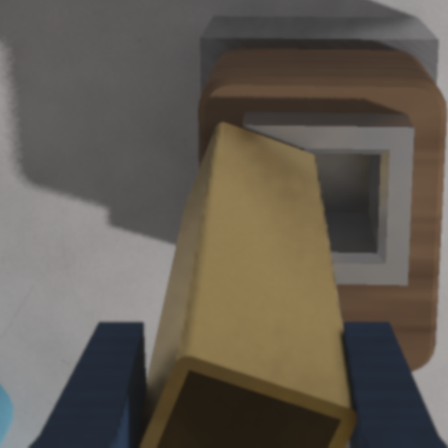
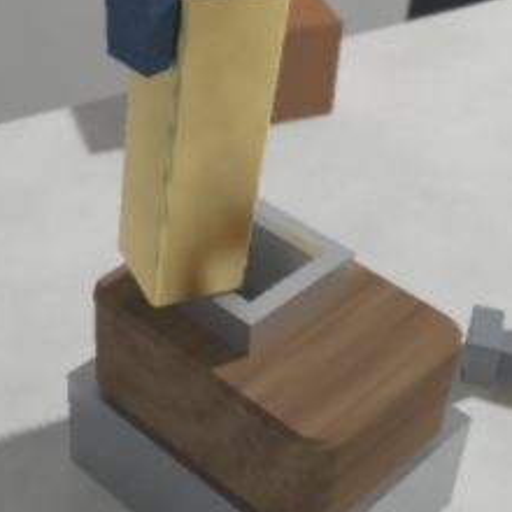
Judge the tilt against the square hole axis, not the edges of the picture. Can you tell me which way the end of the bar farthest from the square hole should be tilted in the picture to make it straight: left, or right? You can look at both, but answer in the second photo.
Left
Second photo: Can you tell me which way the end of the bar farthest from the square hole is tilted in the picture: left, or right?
Right
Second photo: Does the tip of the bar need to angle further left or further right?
Further right
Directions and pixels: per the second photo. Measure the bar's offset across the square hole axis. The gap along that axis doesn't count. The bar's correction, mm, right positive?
13.4 mm
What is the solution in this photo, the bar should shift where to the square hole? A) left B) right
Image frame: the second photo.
B
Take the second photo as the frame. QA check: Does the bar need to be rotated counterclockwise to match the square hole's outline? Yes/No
Yes
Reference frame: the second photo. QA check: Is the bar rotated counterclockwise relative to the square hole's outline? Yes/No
No
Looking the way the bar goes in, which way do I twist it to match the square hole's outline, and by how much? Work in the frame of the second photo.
Counterclockwise, 21°
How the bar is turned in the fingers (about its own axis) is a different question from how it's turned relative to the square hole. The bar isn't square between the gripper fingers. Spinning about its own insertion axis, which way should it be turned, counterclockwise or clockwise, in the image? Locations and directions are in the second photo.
counterclockwise
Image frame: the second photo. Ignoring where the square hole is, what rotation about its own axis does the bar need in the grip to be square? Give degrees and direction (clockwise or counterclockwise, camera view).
21° counterclockwise
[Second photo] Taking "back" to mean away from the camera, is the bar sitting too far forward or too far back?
too far forward
